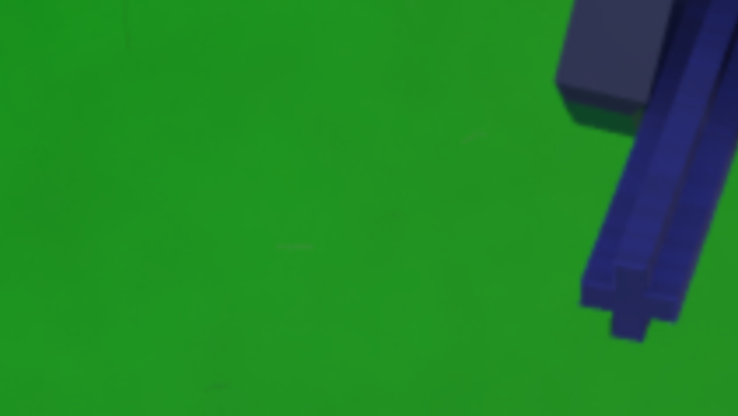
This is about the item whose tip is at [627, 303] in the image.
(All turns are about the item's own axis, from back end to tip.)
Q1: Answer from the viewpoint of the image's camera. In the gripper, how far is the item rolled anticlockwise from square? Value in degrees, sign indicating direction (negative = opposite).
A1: 4
